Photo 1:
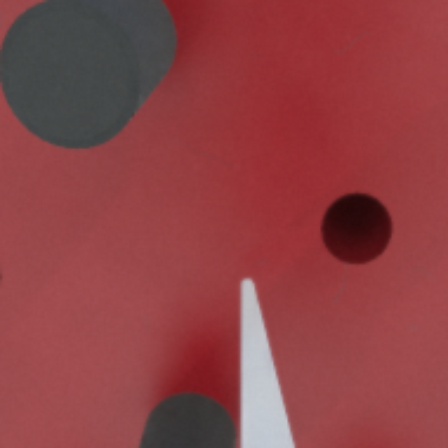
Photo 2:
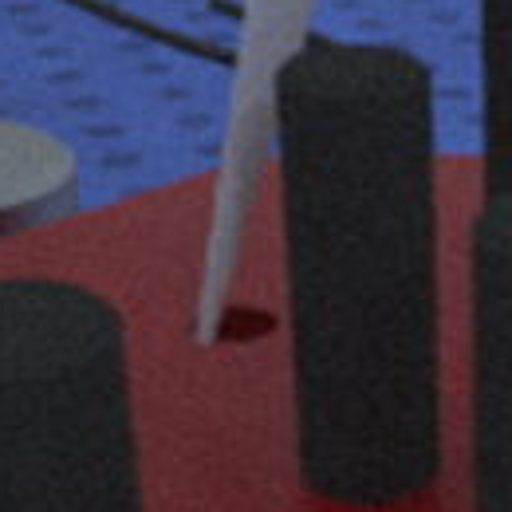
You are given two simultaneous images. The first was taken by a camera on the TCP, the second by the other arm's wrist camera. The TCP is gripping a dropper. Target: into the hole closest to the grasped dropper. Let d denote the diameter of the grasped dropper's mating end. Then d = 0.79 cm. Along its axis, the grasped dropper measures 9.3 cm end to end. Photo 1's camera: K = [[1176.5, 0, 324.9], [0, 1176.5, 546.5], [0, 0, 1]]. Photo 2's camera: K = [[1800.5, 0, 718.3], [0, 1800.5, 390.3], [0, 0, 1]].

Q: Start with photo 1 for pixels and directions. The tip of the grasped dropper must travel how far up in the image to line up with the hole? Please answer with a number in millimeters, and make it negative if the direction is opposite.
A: 5.7
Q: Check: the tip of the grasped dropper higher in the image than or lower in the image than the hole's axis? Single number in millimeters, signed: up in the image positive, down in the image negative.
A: -5.7
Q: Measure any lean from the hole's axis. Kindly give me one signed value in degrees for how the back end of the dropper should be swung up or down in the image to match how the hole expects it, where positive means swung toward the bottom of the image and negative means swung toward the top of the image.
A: -15°
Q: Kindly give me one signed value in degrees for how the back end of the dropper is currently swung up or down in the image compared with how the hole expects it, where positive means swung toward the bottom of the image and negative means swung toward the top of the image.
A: +15°
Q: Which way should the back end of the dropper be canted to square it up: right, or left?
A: It should be canted left.
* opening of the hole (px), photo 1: (356, 229)
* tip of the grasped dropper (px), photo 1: (247, 284)
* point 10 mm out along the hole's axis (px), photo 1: (360, 247)
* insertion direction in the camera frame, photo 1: [-0.02, -0.47, 0.88]
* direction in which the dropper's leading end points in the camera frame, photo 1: [-0.11, -0.68, 0.73]
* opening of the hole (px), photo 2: (235, 323)
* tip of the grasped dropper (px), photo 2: (203, 339)
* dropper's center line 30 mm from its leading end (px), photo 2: (266, 63)
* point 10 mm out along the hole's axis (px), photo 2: (228, 239)
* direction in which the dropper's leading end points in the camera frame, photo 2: [-0.32, 0.85, 0.43]
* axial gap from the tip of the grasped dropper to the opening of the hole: 5.7 mm
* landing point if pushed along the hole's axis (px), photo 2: (208, 389)
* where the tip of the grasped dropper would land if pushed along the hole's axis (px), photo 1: (248, 272)
